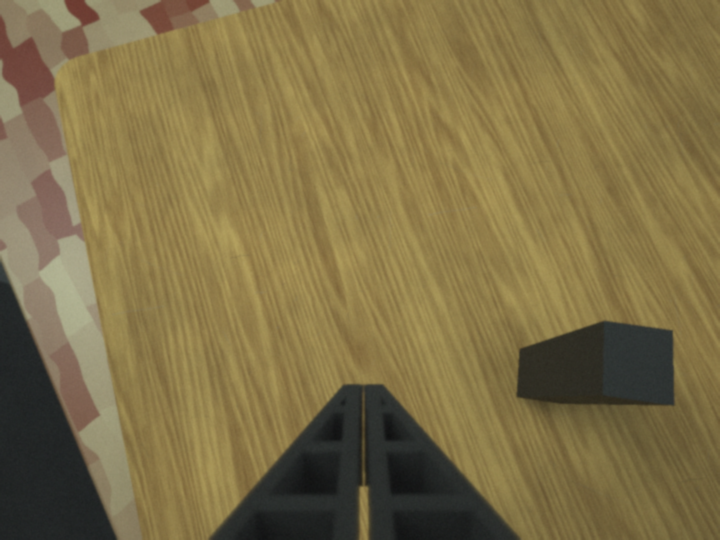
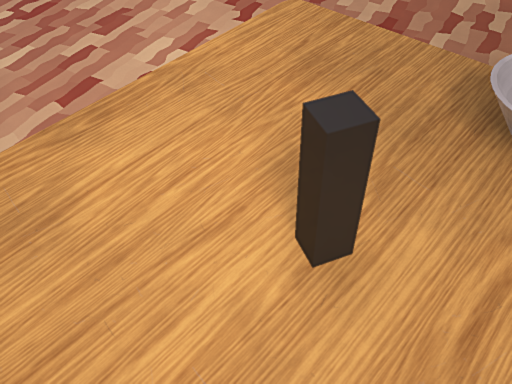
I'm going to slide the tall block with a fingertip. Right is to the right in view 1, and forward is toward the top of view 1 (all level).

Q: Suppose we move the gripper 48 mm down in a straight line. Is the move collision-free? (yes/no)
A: yes
